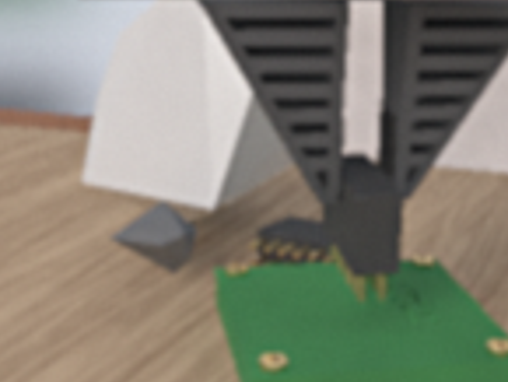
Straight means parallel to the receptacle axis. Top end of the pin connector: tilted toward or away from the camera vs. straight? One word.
toward
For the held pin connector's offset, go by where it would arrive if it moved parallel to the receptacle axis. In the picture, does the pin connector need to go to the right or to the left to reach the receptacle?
It needs to go to the right.
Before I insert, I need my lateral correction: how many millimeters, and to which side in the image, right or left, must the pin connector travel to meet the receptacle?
13 mm, right
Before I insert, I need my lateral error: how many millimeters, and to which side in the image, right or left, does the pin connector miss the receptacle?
13 mm, left
